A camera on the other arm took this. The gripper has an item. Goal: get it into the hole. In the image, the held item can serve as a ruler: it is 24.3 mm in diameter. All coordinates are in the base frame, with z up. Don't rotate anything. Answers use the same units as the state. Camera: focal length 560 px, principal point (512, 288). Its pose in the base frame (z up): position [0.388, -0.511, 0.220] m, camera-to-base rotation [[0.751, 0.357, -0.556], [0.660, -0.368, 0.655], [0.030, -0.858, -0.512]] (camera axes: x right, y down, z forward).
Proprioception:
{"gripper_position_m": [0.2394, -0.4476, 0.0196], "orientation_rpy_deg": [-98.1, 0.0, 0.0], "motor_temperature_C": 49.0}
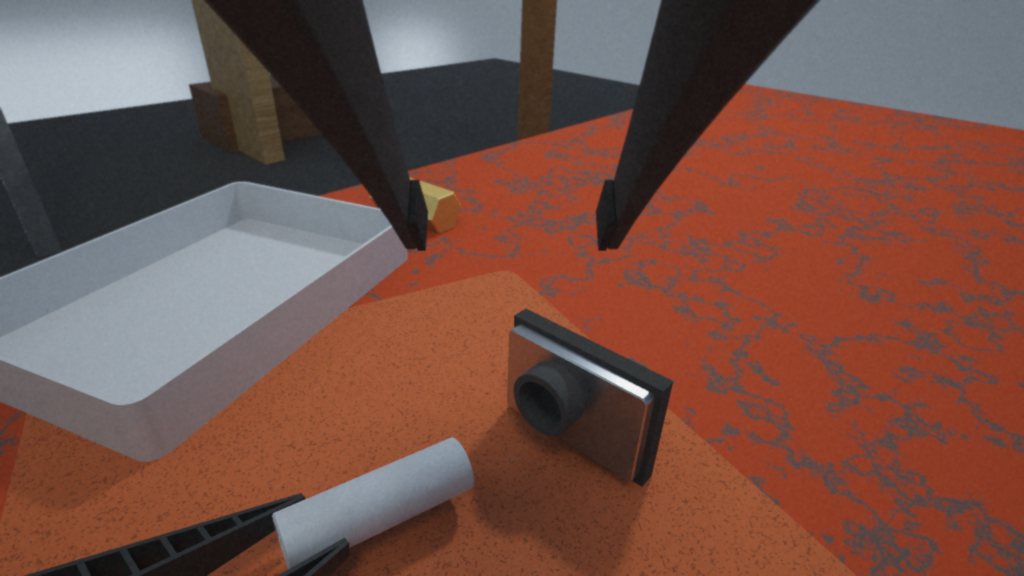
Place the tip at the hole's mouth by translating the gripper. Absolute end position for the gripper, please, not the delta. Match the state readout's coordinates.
[0.2521, -0.4075, 0.0355]
